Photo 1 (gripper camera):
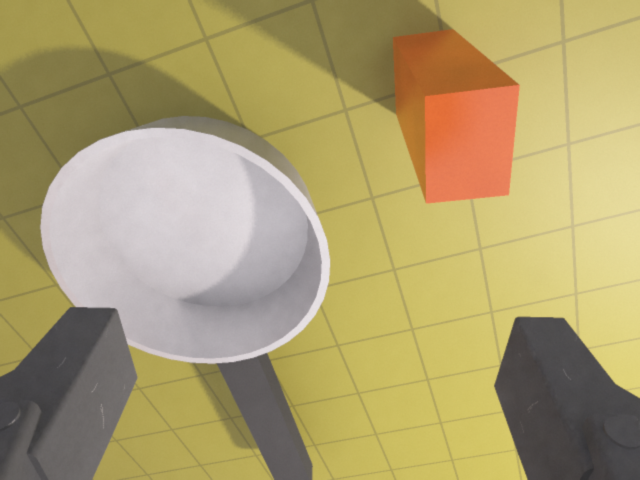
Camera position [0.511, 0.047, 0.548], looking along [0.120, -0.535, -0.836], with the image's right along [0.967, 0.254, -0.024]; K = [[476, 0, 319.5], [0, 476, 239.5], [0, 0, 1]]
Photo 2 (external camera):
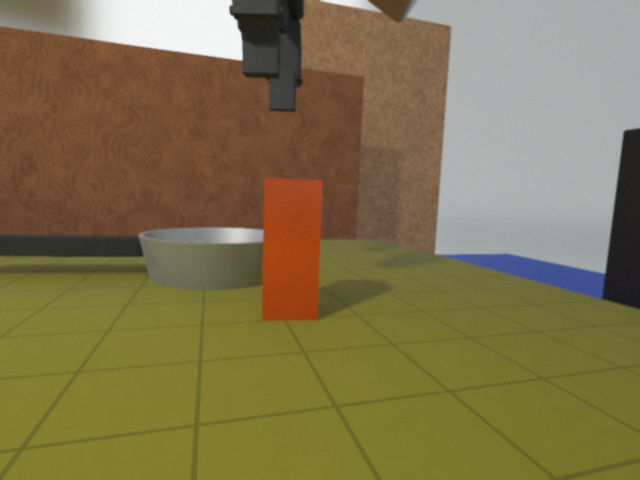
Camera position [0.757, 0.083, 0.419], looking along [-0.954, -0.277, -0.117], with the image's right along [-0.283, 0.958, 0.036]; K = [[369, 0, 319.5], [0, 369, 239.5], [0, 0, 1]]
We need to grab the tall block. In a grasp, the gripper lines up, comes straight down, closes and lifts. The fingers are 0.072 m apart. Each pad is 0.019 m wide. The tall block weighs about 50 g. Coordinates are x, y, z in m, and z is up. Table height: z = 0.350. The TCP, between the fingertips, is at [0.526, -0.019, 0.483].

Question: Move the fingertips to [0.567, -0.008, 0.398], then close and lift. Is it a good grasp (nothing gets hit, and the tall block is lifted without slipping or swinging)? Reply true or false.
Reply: true
